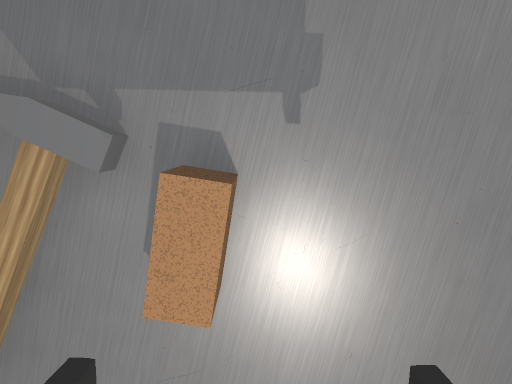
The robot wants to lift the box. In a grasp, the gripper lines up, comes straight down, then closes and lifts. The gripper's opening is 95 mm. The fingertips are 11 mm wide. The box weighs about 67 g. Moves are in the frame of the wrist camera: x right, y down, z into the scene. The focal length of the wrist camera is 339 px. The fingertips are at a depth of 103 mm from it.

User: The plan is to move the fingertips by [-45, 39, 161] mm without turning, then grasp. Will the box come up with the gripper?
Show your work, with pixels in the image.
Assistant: Open fingertips: [136, 313] and [257, 316]
Their height above the table: 21 mm
Way in: clear.
Between the pads: nothing. They close 9 mm to the side of it.
Answer: No
